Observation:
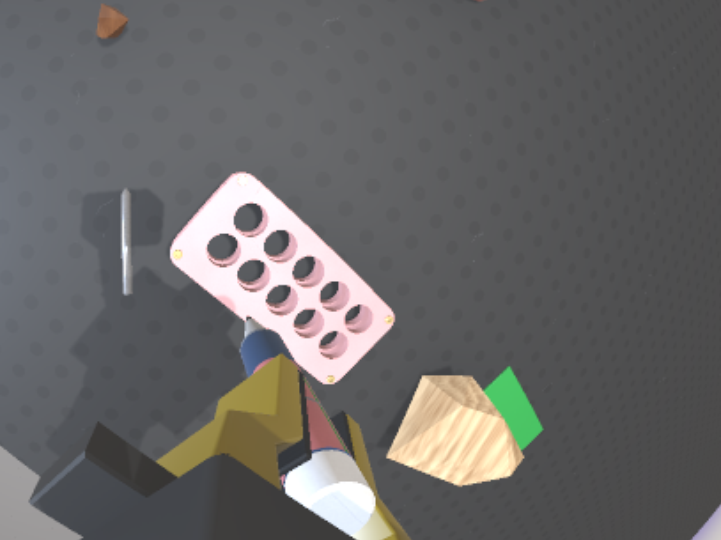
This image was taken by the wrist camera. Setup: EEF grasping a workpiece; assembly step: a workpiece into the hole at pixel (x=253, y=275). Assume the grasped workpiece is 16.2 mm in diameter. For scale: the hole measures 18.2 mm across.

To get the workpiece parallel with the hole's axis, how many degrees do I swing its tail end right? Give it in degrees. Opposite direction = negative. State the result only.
-2.3

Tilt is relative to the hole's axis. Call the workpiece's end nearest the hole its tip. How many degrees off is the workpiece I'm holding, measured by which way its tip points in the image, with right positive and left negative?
-2.3°

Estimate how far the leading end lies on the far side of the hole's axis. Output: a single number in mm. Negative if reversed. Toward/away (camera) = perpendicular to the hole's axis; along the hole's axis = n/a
4.5

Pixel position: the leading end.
[248, 317]

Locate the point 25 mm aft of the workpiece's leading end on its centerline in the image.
[256, 336]

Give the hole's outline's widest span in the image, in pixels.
34

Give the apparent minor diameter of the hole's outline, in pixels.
32

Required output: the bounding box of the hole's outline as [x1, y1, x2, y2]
[236, 259, 270, 291]

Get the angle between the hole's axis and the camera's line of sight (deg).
15.7

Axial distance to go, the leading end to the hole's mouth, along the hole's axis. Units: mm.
Hard to tell from this far: roughly 29 to 54 mm. A closer look would help.

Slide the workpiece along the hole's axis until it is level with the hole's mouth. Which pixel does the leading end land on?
[239, 290]

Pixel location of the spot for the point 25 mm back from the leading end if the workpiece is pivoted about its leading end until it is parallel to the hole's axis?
[254, 338]

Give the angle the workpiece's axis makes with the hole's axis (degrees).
2.5
